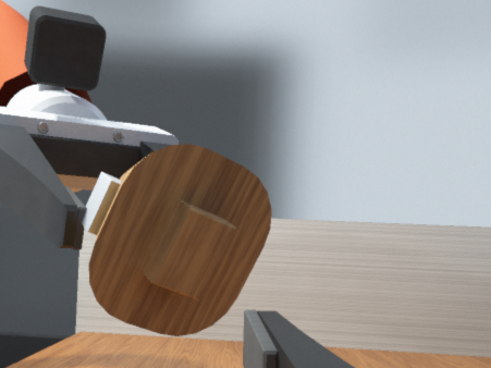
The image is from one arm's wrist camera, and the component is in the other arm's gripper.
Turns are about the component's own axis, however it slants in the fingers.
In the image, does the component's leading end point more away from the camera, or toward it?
Toward
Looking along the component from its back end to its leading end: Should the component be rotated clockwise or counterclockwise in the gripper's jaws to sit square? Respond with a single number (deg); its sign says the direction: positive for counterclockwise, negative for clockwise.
-17.4
